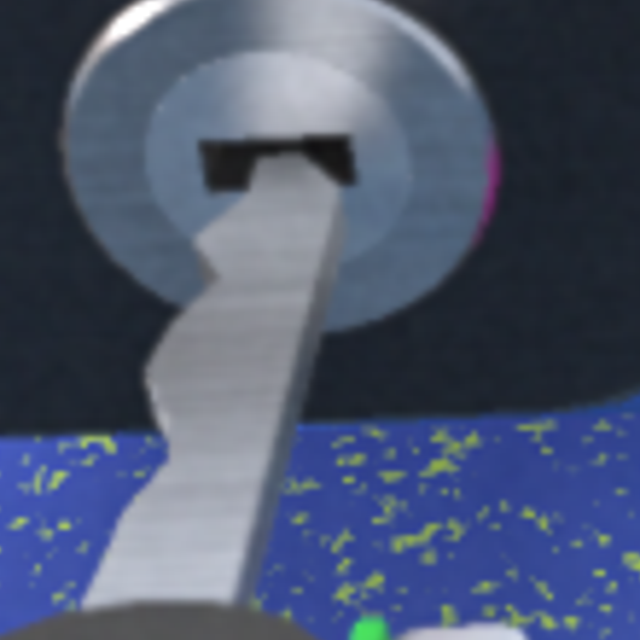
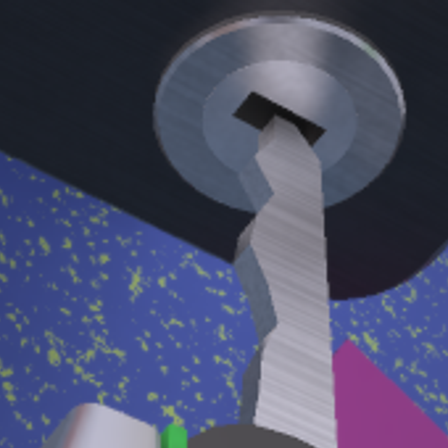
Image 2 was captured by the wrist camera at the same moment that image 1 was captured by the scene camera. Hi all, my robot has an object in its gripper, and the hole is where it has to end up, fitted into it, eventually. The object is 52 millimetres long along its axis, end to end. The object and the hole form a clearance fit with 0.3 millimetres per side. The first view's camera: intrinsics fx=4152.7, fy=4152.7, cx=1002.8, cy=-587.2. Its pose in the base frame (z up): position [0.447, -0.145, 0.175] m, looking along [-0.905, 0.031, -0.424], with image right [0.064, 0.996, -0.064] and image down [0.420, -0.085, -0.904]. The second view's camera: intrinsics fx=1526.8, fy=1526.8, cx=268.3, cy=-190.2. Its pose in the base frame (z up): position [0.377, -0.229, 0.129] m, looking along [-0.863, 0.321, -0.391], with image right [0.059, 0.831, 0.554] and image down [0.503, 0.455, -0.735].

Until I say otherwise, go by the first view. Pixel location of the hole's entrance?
(278, 163)

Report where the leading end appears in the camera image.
(284, 176)

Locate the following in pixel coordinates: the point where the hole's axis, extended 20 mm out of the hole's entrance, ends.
(201, 437)

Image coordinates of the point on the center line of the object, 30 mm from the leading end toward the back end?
(163, 603)

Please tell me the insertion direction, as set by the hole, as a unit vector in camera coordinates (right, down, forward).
[0.01, -0.42, 0.91]

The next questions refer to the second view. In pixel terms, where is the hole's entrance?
(279, 122)

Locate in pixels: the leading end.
(277, 130)

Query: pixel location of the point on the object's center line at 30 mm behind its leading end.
(283, 431)

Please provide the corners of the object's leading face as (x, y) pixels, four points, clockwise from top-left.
(274, 115), (295, 125), (279, 145), (258, 135)

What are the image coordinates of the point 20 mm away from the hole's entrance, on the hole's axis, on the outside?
(281, 308)

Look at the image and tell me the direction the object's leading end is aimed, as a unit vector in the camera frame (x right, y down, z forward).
[-0.01, -0.46, 0.89]

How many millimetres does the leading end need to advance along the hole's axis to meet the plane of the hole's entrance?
0 mm

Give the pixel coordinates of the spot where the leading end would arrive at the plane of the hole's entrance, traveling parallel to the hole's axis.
(277, 128)

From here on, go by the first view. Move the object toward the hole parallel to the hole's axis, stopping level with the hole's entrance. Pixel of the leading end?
(284, 174)

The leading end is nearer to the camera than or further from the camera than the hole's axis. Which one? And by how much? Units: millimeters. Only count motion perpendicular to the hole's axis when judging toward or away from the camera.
Further, 1 mm
